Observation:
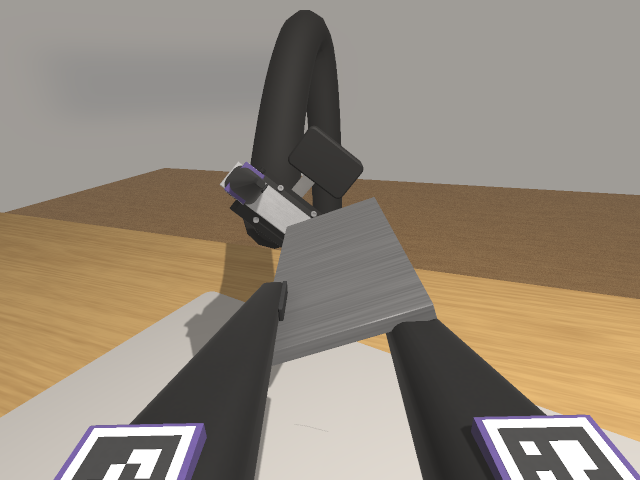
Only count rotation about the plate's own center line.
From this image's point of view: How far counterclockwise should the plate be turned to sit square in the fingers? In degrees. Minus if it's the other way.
-18.1
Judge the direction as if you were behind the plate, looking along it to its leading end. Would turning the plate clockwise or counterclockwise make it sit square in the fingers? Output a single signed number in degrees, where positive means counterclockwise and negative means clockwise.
-18.1
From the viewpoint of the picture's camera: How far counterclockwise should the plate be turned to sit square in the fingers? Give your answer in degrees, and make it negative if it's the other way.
-18.1
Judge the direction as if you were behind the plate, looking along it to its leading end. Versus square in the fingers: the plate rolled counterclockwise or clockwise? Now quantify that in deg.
18.1° counterclockwise
